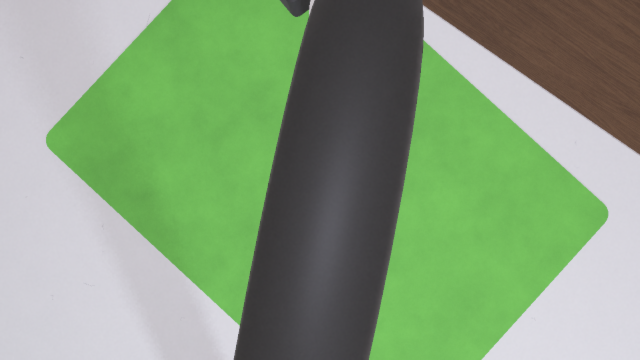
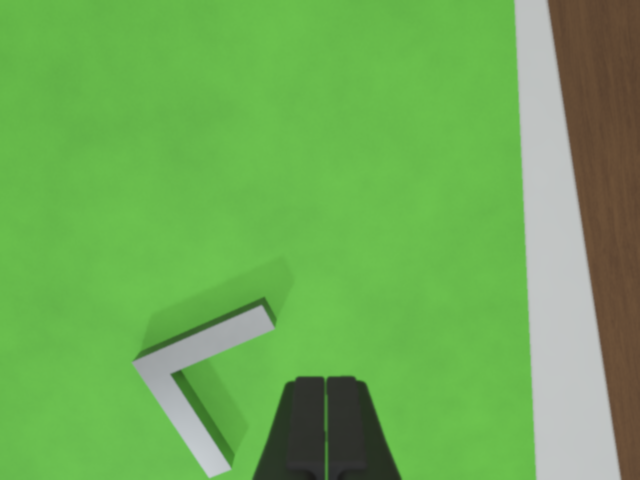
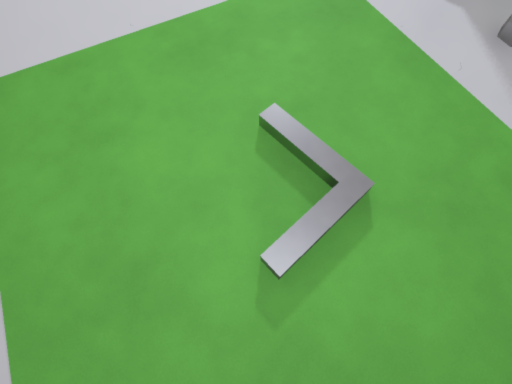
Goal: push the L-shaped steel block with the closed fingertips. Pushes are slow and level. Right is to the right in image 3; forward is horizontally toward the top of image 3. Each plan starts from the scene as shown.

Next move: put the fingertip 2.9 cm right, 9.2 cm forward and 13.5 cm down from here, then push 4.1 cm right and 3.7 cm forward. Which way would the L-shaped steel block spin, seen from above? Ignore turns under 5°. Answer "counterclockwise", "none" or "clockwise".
none

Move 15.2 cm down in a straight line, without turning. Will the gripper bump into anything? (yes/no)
yes

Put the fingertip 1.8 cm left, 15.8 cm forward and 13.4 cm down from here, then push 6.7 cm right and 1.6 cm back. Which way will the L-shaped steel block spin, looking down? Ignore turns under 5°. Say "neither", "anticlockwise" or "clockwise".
clockwise
